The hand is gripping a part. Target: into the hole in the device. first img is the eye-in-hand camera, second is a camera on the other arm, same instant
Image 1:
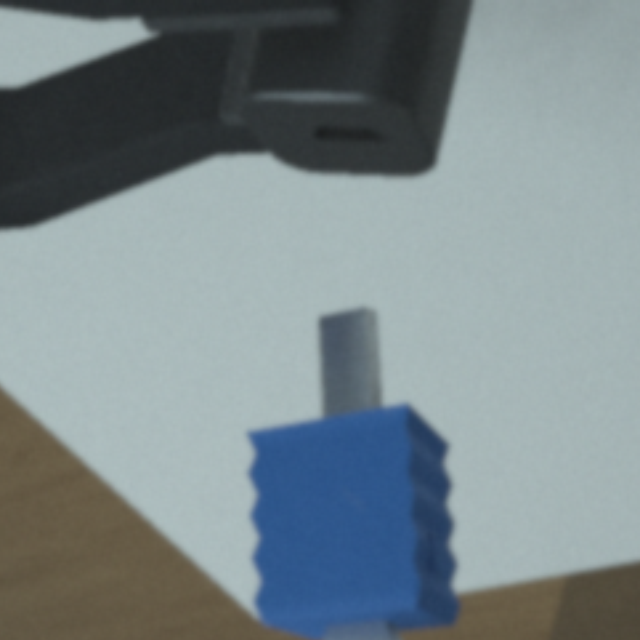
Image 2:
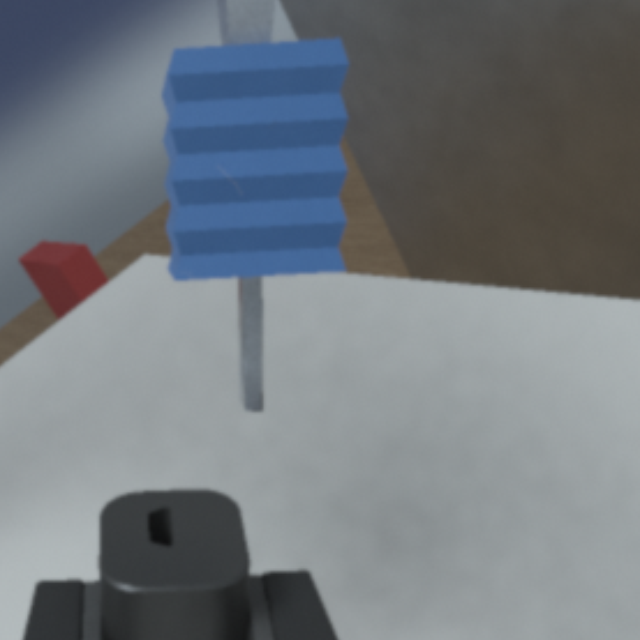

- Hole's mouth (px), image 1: (347, 134)
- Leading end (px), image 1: (344, 314)
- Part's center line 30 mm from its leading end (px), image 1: (359, 593)
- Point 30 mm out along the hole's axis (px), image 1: (279, 429)
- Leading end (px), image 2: (250, 406)
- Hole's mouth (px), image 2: (160, 526)
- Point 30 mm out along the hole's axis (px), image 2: (151, 266)
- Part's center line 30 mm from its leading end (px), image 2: (246, 93)
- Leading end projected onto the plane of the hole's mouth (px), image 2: (248, 524)
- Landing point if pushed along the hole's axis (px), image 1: (375, 179)
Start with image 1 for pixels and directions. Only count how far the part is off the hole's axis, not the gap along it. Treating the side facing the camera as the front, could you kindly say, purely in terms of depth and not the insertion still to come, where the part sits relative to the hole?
Behind it
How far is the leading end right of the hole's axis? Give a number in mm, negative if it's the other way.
4
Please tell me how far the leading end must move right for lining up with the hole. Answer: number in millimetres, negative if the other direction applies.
-4
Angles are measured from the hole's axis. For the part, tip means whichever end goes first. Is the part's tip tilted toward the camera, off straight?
No.
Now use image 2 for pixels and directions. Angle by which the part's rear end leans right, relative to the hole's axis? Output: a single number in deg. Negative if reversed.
-1
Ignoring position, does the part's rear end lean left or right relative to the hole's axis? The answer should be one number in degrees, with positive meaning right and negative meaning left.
-1
